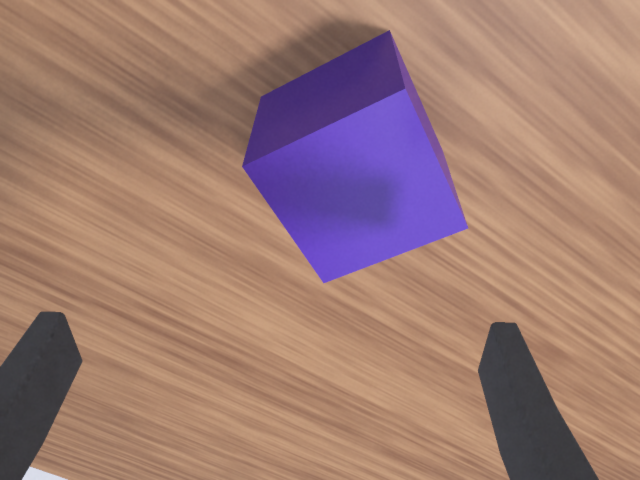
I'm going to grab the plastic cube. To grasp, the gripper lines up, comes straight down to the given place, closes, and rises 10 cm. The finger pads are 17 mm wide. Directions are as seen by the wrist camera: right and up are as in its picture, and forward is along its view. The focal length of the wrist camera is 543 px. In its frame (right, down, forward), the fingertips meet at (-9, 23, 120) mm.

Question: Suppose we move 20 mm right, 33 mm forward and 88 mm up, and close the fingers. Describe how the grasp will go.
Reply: The fingers miss it, and close on air.
